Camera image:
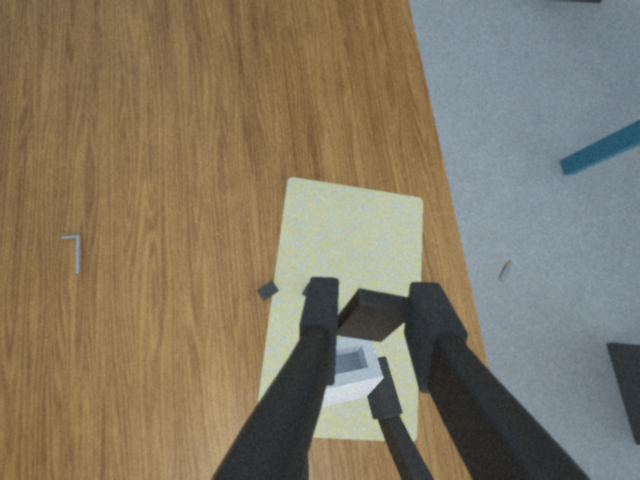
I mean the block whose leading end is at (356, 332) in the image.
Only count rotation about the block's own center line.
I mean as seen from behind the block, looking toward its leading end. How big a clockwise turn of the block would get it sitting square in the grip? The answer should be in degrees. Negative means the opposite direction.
2
